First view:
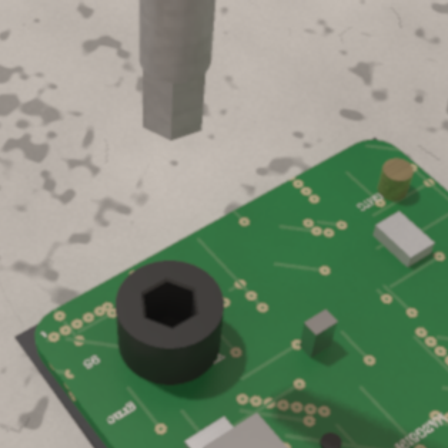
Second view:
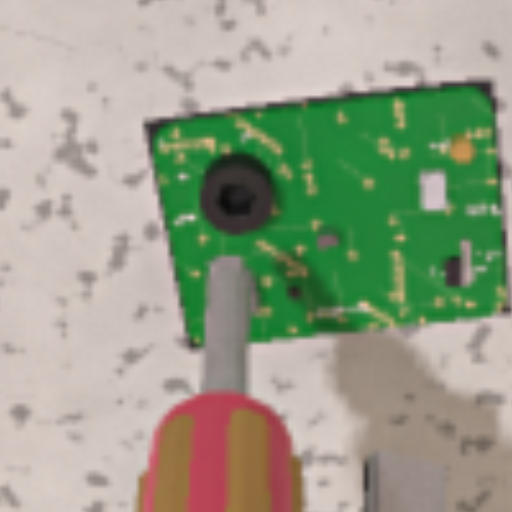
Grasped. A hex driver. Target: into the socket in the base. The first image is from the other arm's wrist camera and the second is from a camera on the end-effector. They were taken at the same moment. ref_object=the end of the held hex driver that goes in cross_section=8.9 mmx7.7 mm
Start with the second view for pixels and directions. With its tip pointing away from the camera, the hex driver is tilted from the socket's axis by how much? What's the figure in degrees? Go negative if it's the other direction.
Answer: +1
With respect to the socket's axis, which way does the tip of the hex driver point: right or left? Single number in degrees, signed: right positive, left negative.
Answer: -1
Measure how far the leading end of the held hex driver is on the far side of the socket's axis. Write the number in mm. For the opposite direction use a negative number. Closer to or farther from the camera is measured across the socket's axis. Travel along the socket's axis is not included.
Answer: +0.3
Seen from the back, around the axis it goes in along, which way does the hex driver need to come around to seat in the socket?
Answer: Counterclockwise
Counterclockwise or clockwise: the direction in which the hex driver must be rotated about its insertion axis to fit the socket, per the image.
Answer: counterclockwise
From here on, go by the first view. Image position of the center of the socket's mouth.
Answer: (169, 302)
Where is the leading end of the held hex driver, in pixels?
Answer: (173, 120)
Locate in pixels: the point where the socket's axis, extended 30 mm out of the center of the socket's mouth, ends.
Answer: (171, 179)
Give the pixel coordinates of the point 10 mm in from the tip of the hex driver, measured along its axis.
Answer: (175, 58)
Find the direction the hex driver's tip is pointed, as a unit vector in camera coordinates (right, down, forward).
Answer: [0.00, 0.57, 0.82]
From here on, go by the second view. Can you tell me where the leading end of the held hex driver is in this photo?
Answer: (229, 271)
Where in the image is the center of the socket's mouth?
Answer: (236, 201)
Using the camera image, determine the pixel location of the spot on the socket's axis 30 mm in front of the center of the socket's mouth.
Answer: (231, 249)
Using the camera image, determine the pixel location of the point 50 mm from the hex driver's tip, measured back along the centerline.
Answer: (225, 379)
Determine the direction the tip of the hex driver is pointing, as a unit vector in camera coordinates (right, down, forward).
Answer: [0.01, -0.61, 0.79]
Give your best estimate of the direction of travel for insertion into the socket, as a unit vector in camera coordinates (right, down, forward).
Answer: [0.04, -0.62, 0.78]
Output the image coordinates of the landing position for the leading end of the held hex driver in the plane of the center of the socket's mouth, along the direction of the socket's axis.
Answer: (236, 202)
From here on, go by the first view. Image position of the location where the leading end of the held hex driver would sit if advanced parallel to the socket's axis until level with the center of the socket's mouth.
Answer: (170, 303)
